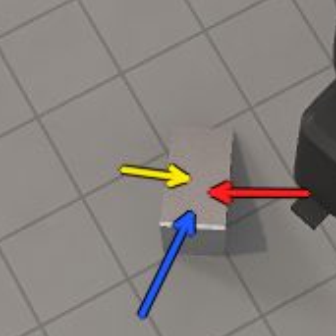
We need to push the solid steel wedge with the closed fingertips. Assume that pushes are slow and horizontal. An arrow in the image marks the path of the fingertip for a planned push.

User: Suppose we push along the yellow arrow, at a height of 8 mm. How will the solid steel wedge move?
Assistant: It slides, and turns clockwise by about 35° (seen from above).
